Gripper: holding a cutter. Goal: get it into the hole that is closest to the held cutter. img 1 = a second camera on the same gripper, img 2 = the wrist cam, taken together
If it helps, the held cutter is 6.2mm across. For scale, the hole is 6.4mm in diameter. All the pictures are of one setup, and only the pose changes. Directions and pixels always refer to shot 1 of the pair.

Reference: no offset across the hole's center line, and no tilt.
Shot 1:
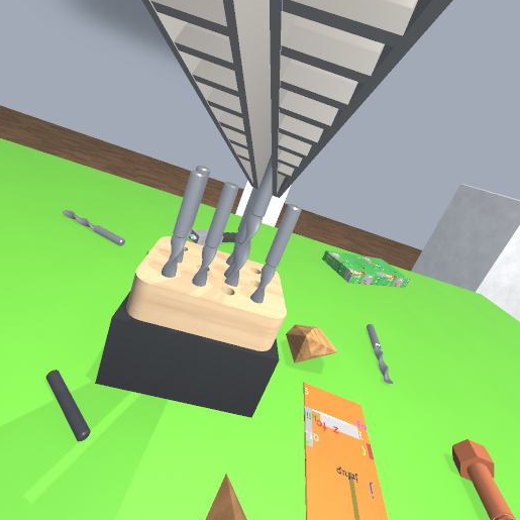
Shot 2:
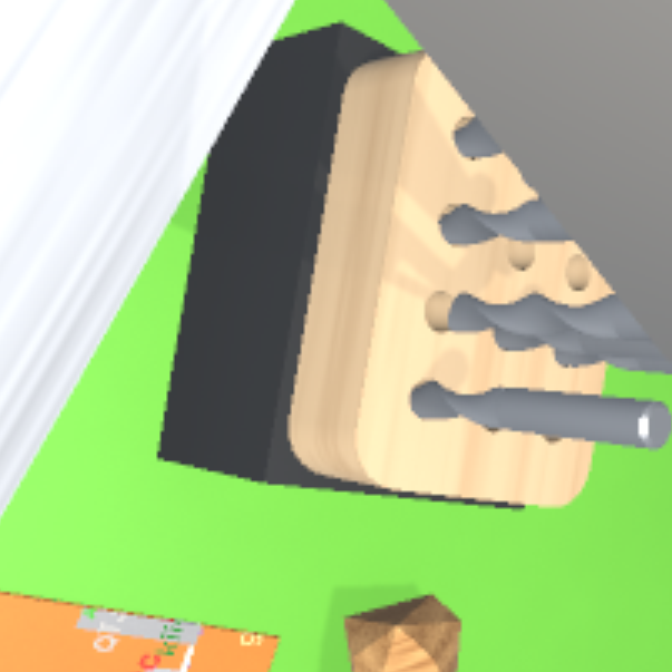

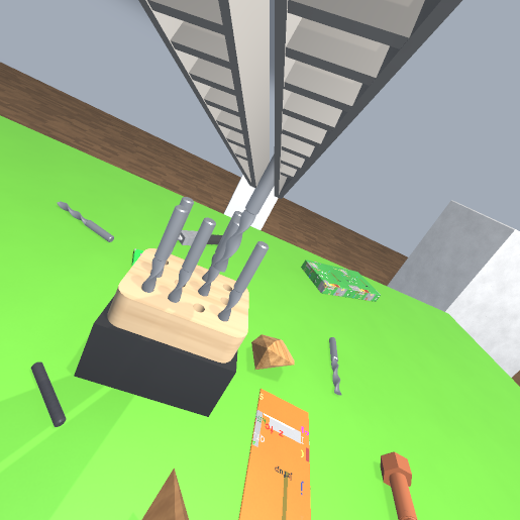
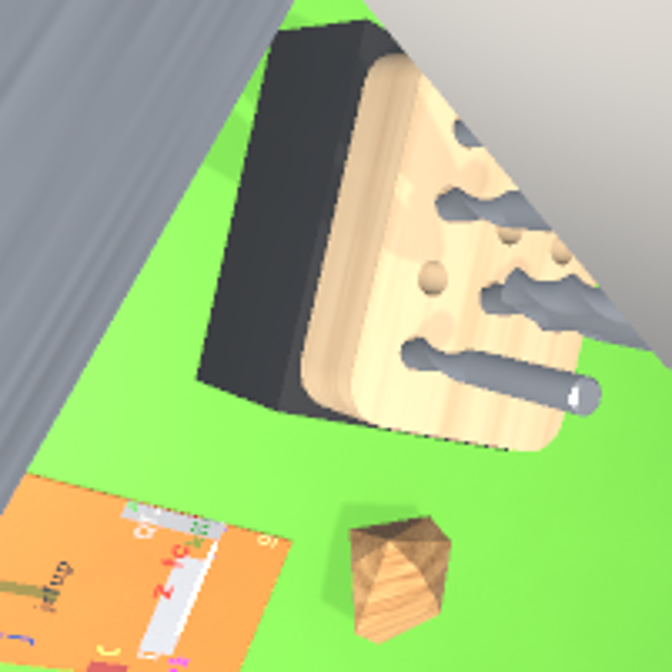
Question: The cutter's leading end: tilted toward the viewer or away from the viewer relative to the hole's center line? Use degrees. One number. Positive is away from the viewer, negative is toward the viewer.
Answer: 8
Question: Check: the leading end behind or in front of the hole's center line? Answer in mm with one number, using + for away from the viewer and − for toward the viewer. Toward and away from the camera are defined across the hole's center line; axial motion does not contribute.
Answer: -4.1
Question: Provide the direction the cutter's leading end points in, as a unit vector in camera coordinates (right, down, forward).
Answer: [-0.46, 0.78, 0.42]
